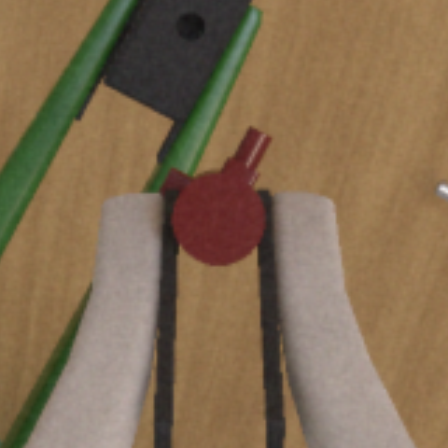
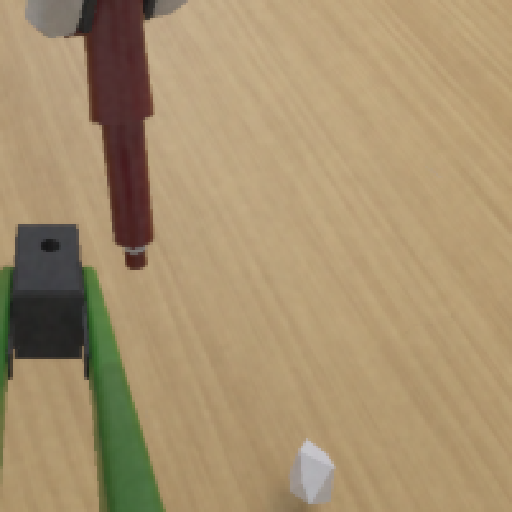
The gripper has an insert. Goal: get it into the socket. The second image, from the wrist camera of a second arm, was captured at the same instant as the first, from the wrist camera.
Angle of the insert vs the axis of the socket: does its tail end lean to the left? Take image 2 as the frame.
yes
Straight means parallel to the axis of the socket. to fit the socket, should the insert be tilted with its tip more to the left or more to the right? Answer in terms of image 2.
left
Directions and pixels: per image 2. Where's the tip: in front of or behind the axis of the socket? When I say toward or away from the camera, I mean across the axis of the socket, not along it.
in front
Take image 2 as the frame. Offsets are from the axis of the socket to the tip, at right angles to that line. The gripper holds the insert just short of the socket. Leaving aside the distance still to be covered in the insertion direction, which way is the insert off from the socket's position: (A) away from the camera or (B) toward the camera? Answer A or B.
B
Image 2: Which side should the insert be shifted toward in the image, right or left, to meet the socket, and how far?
Left, 15.5 mm
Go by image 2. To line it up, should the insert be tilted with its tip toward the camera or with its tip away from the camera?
Tilt it 14° with its tip away from the camera.
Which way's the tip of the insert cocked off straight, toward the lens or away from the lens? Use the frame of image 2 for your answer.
Toward
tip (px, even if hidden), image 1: (215, 201)
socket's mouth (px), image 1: (190, 27)
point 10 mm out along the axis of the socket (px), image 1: (189, 42)
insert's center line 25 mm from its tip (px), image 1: (217, 208)
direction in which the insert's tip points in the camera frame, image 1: [0.00, 0.04, 1.00]
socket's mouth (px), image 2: (50, 245)
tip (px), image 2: (136, 265)
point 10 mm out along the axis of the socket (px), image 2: (50, 204)
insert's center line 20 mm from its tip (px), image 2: (124, 147)
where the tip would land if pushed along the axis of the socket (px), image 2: (131, 311)
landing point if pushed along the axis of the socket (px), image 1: (215, 178)
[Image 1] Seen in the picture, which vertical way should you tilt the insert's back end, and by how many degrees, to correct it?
Down, 16°
